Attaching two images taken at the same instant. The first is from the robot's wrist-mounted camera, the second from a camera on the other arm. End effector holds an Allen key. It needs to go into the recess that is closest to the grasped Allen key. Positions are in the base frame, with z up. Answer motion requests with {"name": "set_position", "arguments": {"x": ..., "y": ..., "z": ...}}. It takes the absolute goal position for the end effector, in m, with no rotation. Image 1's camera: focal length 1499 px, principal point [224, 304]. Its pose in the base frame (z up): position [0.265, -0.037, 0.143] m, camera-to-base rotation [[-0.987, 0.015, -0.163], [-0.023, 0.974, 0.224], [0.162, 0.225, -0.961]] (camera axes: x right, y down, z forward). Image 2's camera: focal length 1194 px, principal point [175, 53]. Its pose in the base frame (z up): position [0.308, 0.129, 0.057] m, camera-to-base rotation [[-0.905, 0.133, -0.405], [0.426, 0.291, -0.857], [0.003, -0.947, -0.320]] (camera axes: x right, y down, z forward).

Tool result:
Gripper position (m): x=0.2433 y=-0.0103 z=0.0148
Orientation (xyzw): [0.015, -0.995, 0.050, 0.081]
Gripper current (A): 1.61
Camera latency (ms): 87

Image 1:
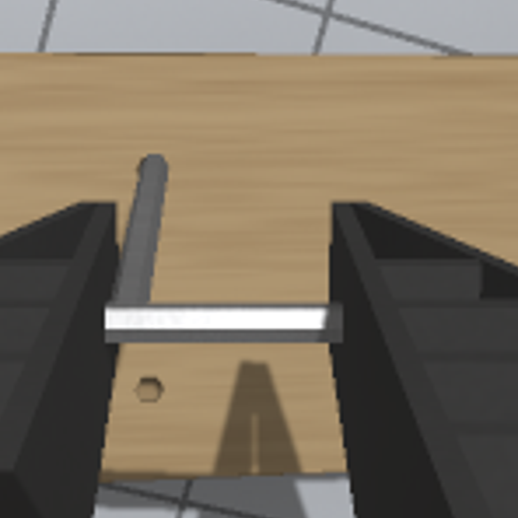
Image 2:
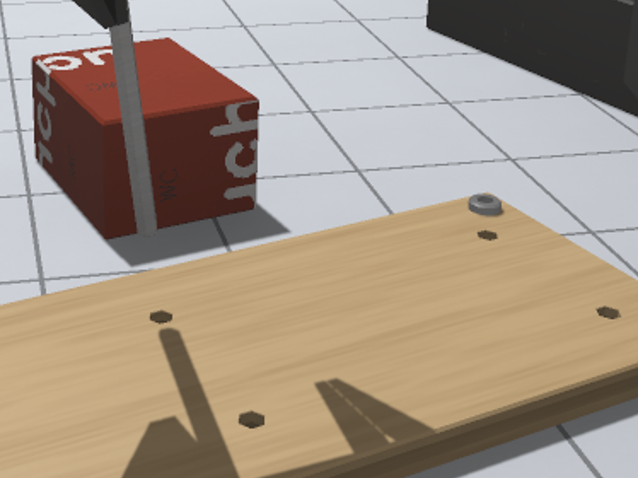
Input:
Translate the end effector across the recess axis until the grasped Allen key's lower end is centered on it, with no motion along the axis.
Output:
{"name": "set_position", "arguments": {"x": 0.2423, "y": -0.0079, "z": 0.0148}}
